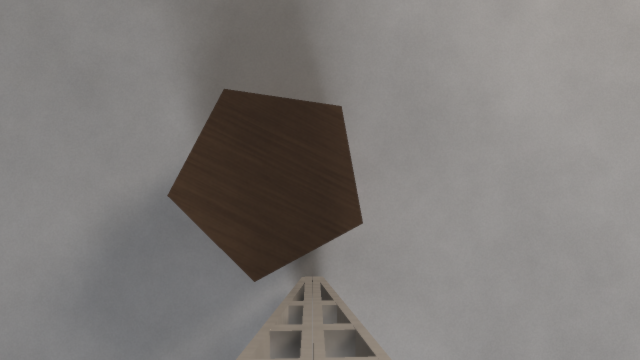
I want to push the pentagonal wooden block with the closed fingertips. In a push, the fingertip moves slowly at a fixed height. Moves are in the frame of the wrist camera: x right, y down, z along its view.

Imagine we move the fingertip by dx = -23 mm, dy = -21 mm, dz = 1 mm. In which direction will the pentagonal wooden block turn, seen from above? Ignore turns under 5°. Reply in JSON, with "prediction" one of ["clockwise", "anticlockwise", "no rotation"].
{"prediction": "clockwise"}
